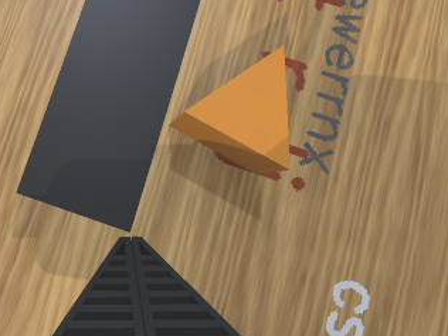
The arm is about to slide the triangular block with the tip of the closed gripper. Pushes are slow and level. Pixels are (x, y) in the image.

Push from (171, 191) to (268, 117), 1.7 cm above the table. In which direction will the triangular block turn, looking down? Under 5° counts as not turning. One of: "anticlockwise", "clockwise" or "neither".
anticlockwise
